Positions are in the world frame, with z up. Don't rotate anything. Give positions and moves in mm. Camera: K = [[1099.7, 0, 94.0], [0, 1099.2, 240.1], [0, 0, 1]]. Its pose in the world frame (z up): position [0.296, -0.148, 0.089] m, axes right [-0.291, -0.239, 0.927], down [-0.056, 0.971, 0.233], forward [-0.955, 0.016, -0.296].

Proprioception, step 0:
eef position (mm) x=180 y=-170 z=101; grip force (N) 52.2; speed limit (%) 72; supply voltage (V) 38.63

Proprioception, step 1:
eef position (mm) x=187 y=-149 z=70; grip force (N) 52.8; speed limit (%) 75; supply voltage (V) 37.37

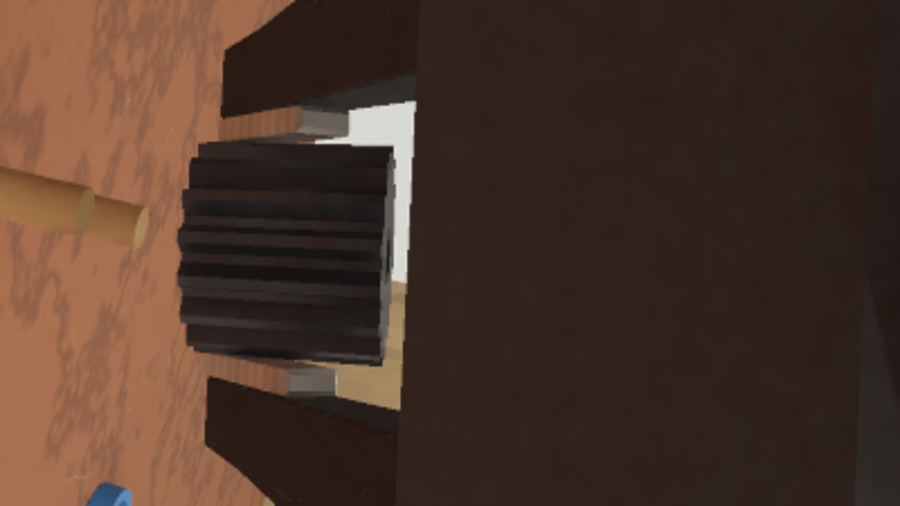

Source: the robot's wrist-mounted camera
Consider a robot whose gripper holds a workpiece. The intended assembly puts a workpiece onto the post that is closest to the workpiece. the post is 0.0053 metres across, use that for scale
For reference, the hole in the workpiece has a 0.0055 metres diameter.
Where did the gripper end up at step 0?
x=180 y=-170 z=101
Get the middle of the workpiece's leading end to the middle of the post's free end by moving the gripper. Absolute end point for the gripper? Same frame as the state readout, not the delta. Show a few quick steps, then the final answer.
Now at x=187 y=-149 z=70
Move by x=0 y=-1 z=-13
x: 187 + 0 = 187
y: -149 - 1 = -150
z: 70 - 13 = 57
So: x=187 y=-150 z=57
